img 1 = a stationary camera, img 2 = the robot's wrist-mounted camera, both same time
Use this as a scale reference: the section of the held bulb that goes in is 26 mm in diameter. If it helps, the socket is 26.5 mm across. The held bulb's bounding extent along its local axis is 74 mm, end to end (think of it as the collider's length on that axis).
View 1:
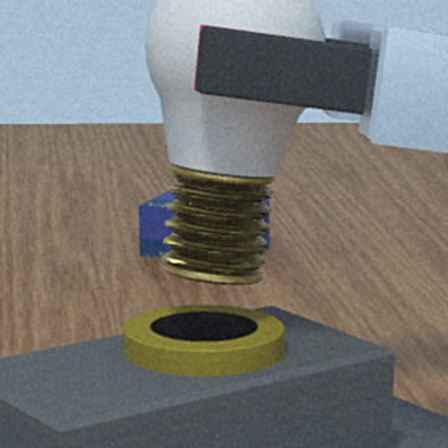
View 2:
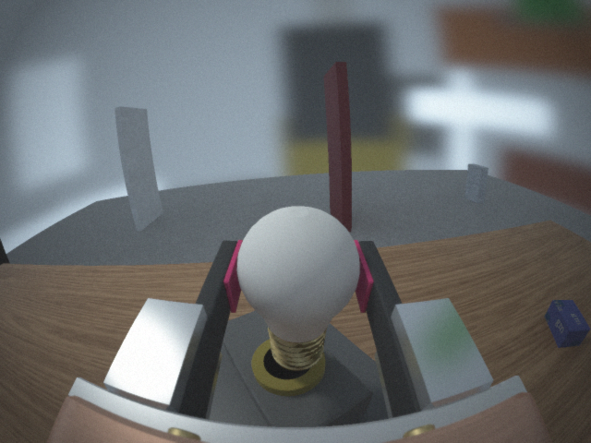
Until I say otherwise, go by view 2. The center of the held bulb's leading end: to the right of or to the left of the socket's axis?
right
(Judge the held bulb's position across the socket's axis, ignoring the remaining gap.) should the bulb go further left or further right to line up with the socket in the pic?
further left
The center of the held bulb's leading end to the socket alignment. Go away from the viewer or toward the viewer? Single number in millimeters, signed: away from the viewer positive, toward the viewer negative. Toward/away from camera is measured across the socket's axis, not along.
3
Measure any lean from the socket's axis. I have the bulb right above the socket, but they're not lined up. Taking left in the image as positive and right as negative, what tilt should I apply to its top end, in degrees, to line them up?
3°
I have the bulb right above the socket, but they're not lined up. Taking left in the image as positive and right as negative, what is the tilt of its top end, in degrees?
-3°
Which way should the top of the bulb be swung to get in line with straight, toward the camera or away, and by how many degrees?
Away from the camera, 7°
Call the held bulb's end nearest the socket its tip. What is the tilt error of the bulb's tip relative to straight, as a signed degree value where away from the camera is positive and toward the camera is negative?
+7°
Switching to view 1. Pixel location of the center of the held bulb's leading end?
x=212, y=274
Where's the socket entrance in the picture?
x=204, y=326
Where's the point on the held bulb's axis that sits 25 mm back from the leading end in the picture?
x=223, y=171
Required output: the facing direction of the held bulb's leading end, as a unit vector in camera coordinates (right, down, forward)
[-0.14, 0.94, 0.31]
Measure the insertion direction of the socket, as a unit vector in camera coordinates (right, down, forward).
[-0.03, 0.92, 0.40]
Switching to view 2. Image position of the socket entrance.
x=288, y=359
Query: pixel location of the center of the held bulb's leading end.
x=297, y=349
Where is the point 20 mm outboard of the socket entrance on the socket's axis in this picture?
x=284, y=335
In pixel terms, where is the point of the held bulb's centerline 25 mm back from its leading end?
x=297, y=318
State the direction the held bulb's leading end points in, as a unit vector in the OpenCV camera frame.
[0.00, 0.88, 0.47]
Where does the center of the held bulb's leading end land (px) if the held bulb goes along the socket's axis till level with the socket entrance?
x=298, y=362
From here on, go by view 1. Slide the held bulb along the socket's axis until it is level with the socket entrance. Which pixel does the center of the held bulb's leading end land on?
x=212, y=319
